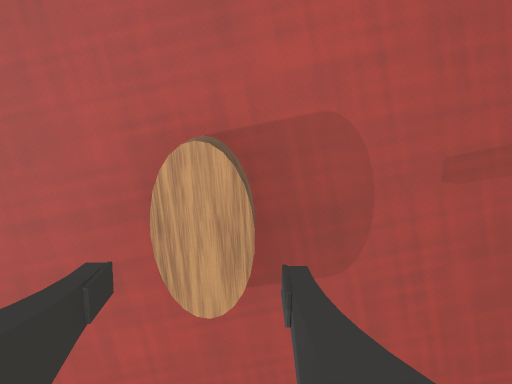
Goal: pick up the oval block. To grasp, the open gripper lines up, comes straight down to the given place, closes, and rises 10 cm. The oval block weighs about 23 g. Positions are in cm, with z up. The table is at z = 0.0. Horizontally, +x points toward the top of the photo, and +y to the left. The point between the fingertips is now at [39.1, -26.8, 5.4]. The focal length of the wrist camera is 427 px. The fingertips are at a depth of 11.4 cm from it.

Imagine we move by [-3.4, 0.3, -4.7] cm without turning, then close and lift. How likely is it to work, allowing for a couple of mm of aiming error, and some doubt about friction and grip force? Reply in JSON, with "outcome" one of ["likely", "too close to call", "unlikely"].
{"outcome": "unlikely"}

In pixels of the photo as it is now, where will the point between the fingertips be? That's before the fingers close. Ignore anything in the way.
[209, 310]

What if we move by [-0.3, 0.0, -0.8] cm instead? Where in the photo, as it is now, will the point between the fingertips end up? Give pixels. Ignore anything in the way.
[201, 277]

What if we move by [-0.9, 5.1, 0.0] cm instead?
[10, 308]

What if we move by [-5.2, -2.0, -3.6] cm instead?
[267, 369]

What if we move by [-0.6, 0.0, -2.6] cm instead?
[208, 262]

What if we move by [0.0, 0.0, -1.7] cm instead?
[204, 256]

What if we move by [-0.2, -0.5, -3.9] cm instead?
[225, 238]

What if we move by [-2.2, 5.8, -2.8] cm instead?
[40, 305]
